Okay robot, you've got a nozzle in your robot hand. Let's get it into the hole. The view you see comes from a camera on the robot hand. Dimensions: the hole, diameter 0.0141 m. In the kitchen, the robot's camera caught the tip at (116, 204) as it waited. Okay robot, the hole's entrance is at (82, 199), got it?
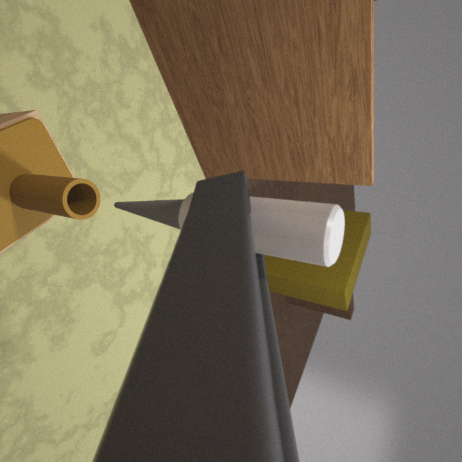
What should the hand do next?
It's lined up and straight, so guide it straight in.
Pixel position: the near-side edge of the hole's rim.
(67, 197)
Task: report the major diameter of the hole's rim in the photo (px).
32 px
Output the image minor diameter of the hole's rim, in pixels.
29 px
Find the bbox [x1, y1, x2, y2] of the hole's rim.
[67, 183, 96, 215]
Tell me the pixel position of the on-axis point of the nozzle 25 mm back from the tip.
(161, 211)
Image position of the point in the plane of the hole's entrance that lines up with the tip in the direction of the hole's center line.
(81, 199)
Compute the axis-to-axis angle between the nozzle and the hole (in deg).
0.2°
